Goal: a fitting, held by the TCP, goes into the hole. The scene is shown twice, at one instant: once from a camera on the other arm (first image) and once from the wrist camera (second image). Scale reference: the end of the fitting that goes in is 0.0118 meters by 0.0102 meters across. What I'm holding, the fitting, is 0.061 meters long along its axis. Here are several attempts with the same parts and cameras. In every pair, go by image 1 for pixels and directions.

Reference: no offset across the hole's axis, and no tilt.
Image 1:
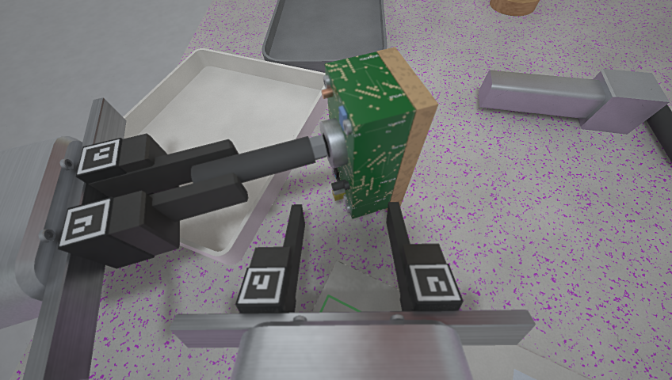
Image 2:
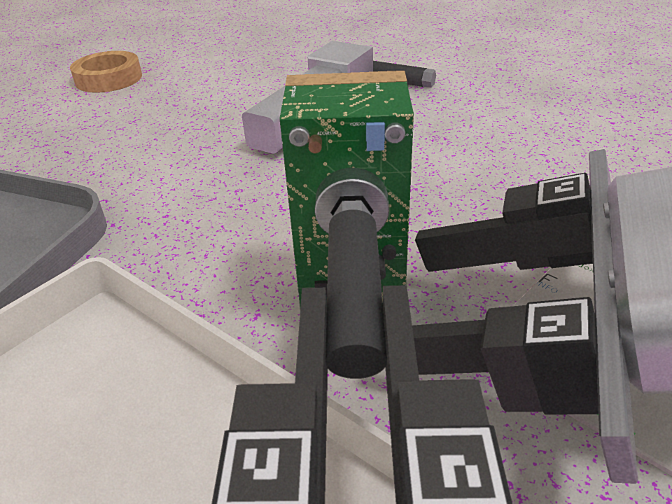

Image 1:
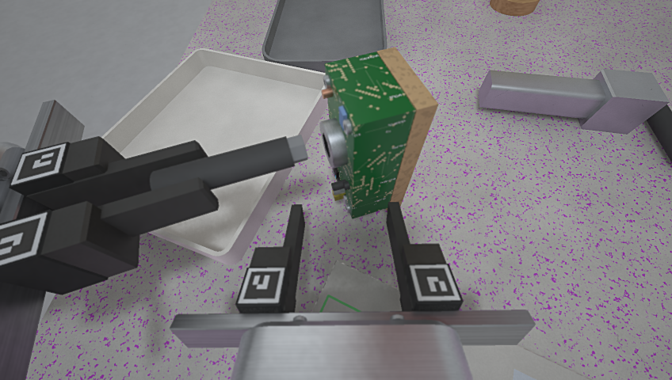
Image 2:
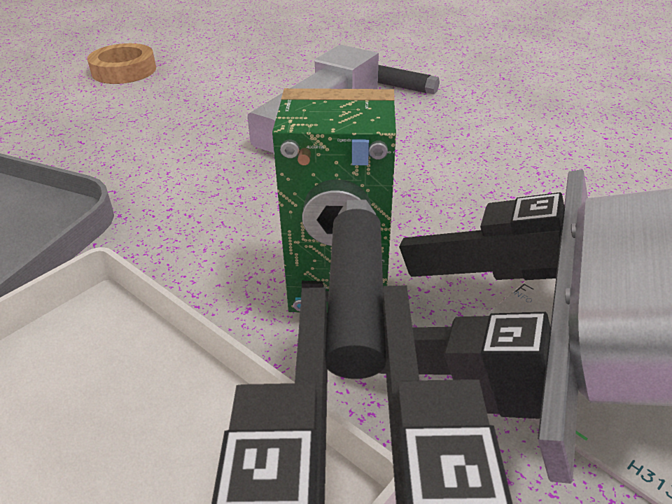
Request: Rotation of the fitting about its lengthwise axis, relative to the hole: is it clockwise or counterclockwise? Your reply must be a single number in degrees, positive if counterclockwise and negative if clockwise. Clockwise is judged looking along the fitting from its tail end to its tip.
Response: 2

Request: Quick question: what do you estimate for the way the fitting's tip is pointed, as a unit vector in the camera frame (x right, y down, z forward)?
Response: [0.95, -0.29, 0.13]

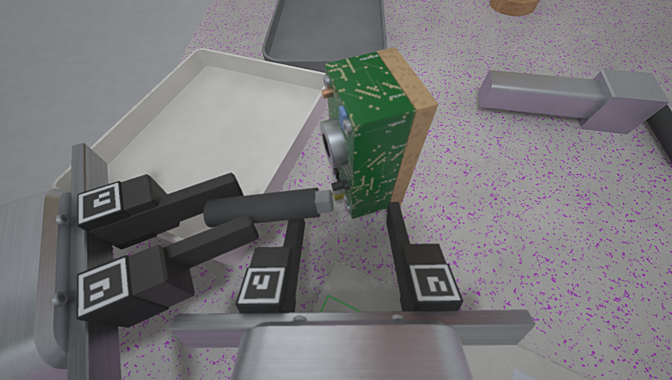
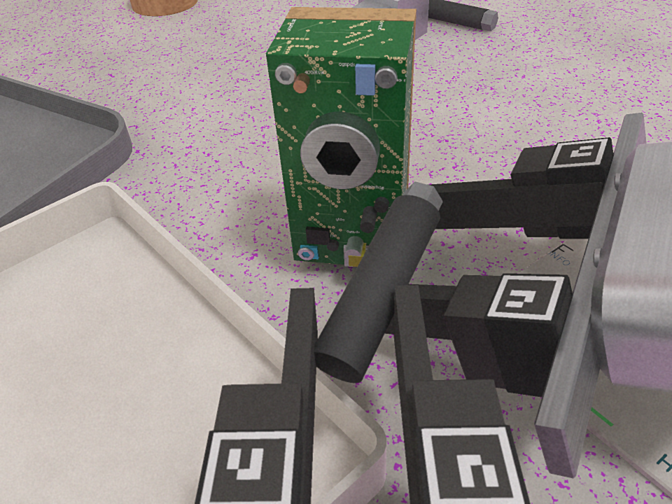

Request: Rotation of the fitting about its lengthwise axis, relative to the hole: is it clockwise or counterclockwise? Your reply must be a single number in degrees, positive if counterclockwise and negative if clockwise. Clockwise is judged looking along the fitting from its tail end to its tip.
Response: 0

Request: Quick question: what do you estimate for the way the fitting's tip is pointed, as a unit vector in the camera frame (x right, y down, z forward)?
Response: [0.98, -0.11, -0.16]
